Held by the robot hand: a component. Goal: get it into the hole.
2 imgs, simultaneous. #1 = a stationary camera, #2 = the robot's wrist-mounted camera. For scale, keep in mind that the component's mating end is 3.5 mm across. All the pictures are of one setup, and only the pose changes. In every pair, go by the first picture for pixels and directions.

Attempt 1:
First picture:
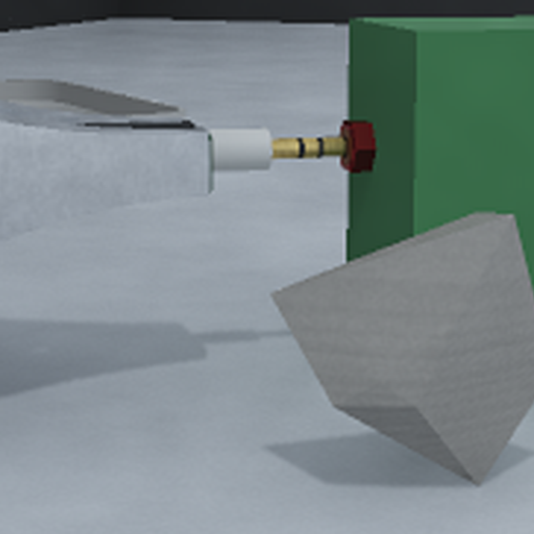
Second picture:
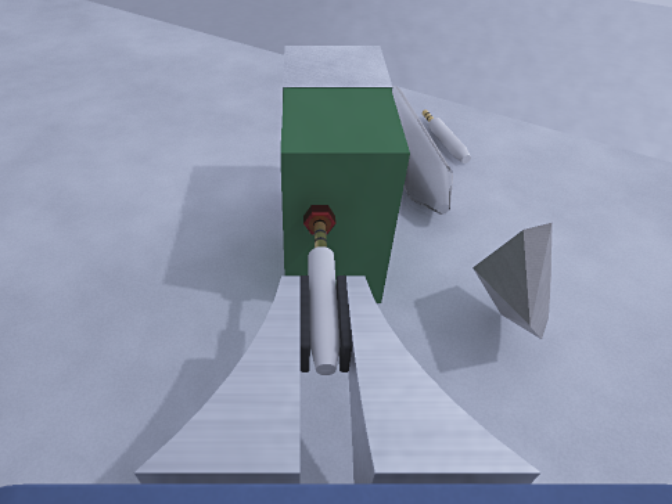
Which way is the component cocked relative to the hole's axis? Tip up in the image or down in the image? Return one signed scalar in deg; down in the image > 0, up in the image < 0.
0
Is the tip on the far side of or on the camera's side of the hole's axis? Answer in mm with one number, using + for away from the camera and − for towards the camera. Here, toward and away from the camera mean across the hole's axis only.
0.0
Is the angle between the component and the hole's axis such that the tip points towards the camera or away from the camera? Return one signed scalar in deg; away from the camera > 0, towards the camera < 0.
0

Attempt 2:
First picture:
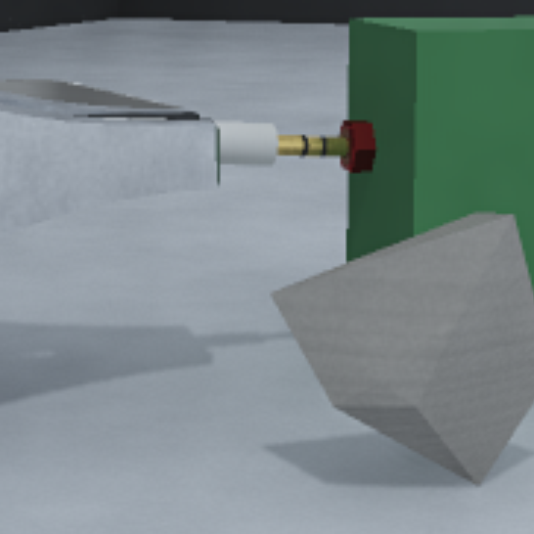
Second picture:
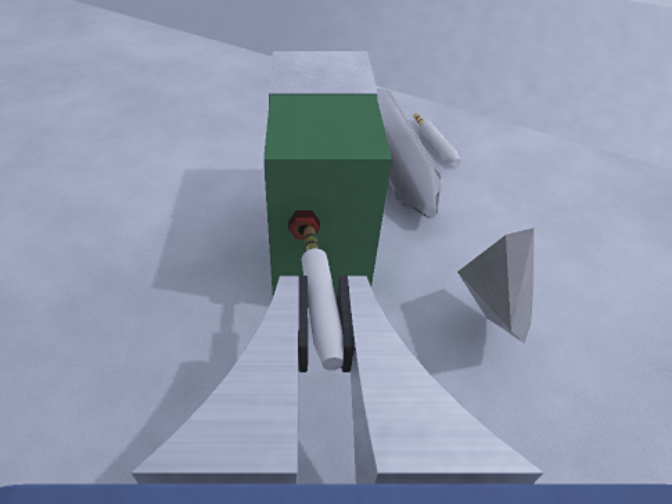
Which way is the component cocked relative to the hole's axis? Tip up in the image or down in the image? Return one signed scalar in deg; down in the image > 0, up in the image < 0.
3
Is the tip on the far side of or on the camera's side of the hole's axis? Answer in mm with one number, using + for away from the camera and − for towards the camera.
-1.5
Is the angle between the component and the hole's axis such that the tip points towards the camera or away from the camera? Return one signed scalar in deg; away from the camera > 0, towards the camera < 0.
6

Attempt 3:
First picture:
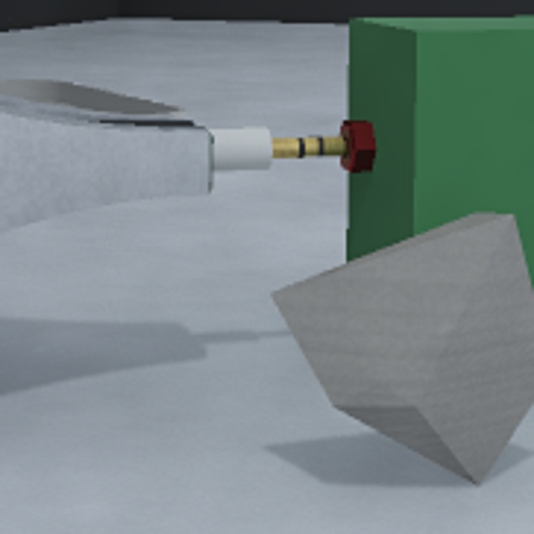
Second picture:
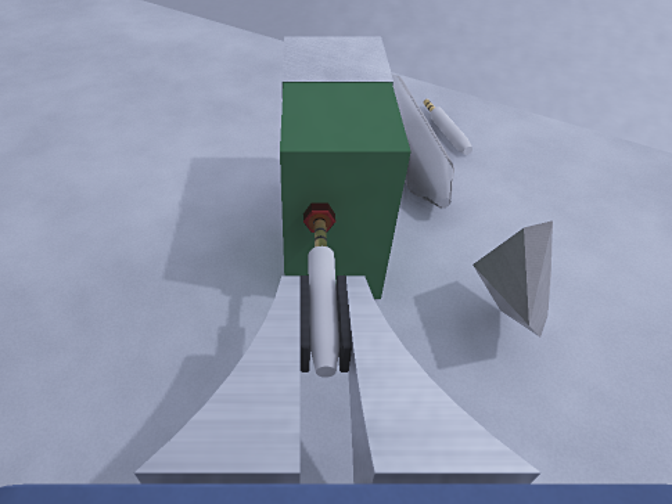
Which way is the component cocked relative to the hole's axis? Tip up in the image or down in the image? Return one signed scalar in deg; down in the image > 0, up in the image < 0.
0
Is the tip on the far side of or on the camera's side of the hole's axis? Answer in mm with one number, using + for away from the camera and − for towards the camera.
-0.1
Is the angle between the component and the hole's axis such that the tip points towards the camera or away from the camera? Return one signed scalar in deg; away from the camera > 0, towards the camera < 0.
0

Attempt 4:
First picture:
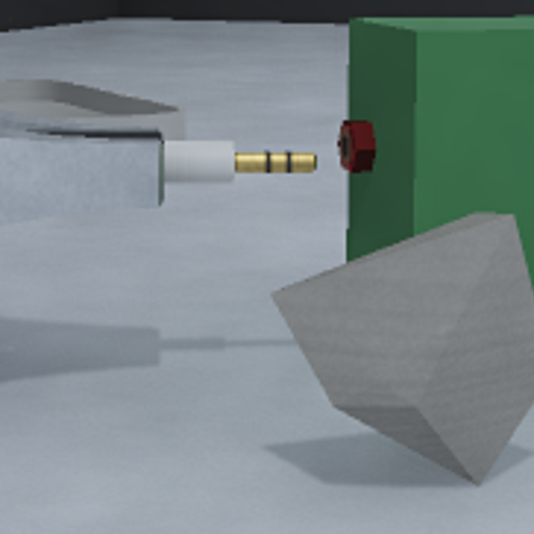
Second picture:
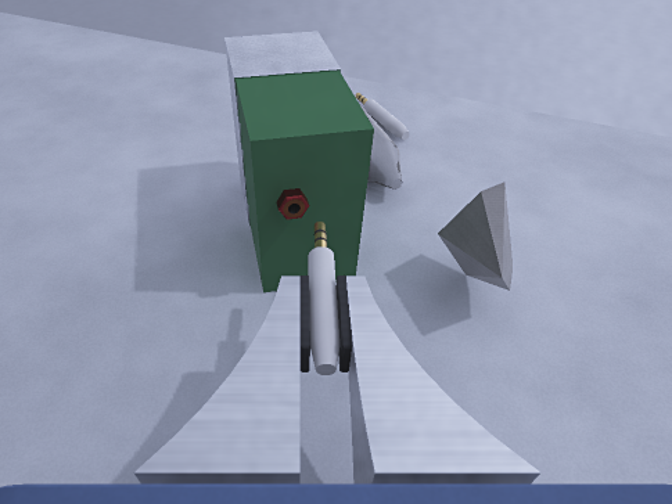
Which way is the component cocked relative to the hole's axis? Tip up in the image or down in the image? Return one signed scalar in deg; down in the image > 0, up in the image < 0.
2
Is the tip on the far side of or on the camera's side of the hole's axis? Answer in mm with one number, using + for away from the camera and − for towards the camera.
-6.1
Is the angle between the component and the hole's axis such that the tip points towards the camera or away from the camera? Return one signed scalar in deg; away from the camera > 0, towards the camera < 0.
-11

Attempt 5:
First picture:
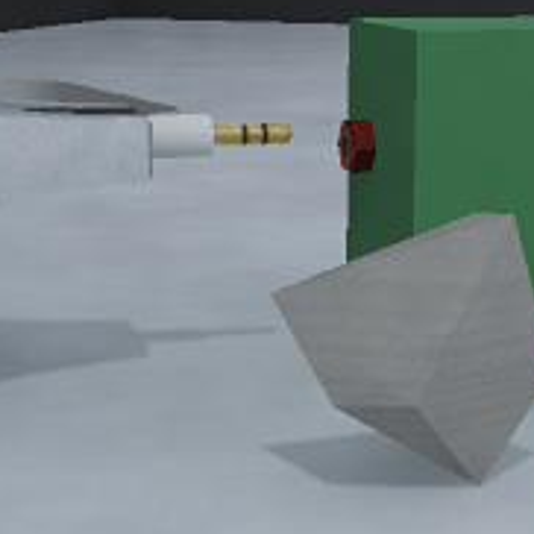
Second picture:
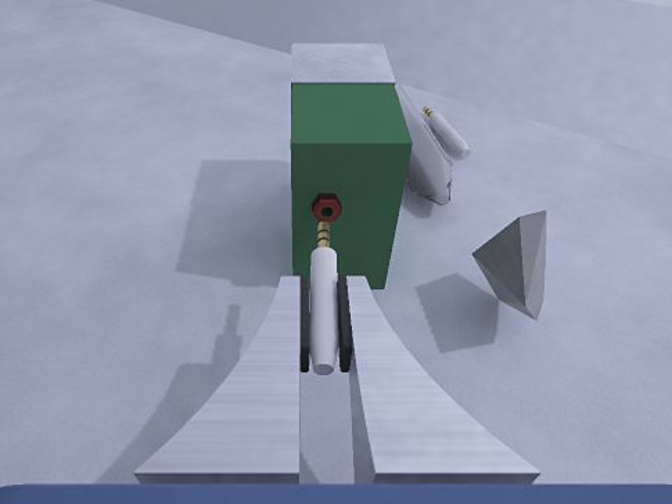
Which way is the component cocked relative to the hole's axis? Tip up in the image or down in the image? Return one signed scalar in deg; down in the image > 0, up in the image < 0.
0
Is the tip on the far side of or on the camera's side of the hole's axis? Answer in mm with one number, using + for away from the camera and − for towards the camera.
1.0
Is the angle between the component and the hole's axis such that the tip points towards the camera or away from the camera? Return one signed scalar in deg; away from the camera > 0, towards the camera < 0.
-2
